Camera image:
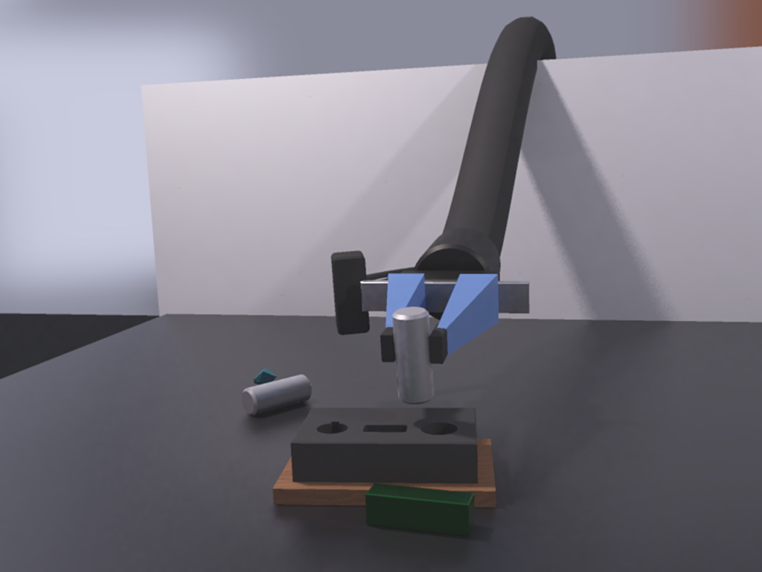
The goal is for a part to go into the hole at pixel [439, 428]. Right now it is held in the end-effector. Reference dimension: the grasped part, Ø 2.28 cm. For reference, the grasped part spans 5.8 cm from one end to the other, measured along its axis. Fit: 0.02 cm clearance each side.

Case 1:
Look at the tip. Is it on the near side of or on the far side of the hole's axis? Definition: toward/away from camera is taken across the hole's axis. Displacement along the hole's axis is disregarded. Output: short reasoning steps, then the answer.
Tip at (416, 398), hole at (439, 428)
Gap along the axis ≈ 15.6 mm
Pushed straight in, it lands at (417, 422)
Its miss has a component of 6.9 px to the far side
Scale that way ≈ 0.53 px/mm
Offset = 6.9 / 0.53 = 13.0 mm
Final answer: Far side
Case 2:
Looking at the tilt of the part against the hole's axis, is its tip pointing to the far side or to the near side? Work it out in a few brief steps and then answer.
If it were straight, the part would be seen about 73° from end-on
It's seen about 67° from end-on
Its rear end leans 73 - 67 = 6° to the near side, so its tip points to the far side
Final answer: Far side
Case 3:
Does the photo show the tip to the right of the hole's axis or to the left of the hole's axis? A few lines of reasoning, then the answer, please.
Tip at (416, 398), hole at (439, 428)
Gap along the axis ≈ 15.6 mm
Pushed straight in, it lands at (417, 422)
Its miss has a component of 21.9 px left
Scale that way ≈ 1.59 px/mm
Offset = 21.9 / 1.59 = 13.8 mm
Final answer: Left
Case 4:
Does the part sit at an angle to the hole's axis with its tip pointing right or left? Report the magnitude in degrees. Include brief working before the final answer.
Tip at (416, 398)
50 mm back along its center line: (411, 323)
If it were straight, that would be at (414, 321)
The difference has a component of 3.1 px left
At about 1.6 px/mm, that's 3.1 / 1.6 = 1.9 mm
Its rear end leans asin(1.9 / 50) = 2° that way, so its tip points right
Final answer: Right, 2 degrees
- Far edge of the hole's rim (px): (438, 422)
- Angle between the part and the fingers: 90 degrees
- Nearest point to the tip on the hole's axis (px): (438, 404)
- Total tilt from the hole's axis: 6 degrees
